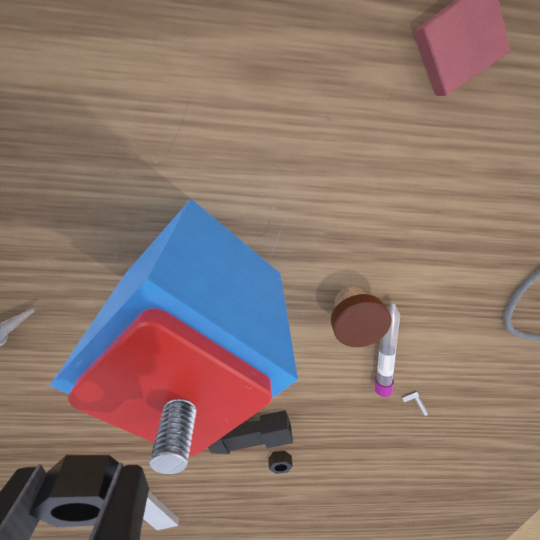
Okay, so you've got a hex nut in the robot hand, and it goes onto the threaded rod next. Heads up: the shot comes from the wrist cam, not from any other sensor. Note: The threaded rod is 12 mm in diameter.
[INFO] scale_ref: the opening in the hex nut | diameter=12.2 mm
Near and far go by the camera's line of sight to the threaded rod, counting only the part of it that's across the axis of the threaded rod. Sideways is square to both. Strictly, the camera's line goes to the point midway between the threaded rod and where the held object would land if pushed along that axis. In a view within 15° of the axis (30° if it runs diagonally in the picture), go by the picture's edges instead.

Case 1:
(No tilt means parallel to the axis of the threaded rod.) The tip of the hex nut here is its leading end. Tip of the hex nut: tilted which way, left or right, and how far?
5.0° to the left
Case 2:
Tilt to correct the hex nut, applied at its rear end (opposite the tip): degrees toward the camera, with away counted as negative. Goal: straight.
2.5°
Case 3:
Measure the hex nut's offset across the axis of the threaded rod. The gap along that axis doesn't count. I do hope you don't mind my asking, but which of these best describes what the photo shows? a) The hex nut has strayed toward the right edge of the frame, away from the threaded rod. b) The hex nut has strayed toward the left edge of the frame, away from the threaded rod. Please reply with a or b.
b
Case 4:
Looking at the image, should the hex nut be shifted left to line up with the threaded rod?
No
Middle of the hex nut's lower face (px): (90, 470)
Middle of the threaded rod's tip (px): (168, 464)
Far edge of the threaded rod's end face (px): (164, 474)
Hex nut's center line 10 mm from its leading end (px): (76, 511)
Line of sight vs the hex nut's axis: 66.7°
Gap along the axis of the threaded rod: 2.8 mm
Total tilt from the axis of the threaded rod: 5.6°
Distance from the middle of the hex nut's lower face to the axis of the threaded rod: 21.6 mm
